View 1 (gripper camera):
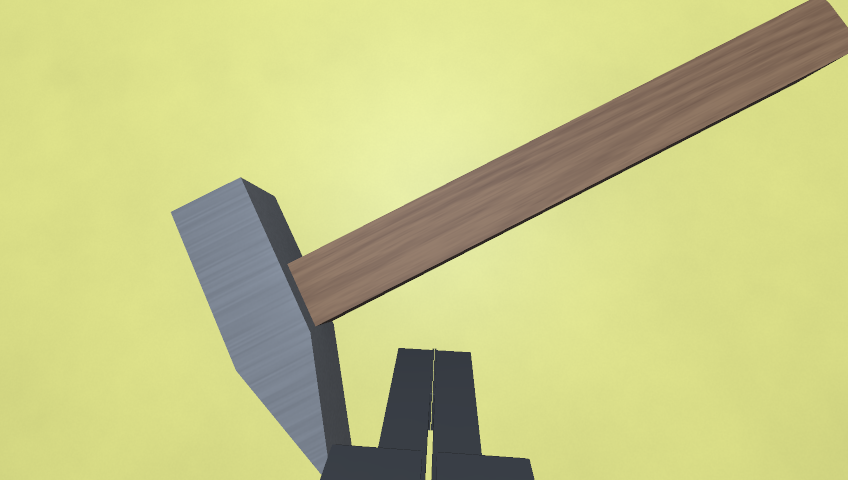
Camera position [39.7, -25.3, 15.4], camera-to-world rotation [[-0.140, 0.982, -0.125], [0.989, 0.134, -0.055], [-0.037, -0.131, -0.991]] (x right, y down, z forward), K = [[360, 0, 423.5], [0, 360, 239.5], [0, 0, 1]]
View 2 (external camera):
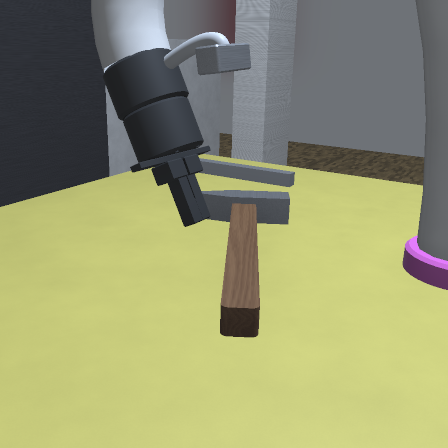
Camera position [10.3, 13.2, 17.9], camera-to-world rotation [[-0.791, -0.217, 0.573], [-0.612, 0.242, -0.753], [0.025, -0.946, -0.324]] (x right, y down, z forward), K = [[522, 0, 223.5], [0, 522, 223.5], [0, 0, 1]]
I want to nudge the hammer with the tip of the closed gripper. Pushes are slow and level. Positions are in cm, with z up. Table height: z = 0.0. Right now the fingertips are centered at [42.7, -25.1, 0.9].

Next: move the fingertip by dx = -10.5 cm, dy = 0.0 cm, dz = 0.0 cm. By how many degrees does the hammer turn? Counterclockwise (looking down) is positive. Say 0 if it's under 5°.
35

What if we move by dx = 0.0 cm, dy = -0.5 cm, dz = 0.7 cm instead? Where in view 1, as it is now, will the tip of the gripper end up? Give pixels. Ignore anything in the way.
[420, 367]

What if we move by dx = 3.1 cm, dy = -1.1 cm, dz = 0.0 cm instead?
[394, 443]
